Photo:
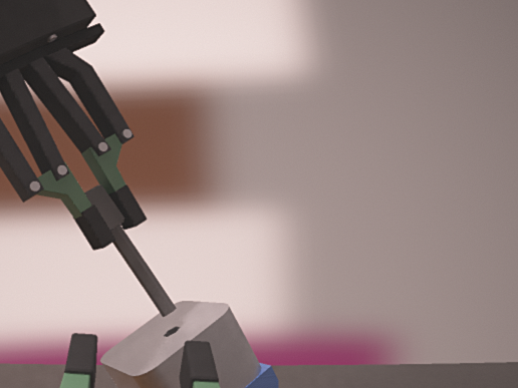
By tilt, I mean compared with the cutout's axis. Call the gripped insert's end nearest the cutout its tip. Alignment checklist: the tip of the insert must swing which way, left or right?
left
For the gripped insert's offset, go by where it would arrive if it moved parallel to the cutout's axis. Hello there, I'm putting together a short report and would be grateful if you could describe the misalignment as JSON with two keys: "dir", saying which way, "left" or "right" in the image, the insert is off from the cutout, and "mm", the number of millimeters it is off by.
{"dir": "right", "mm": 4}
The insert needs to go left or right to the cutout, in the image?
Left
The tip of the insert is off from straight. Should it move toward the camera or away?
away
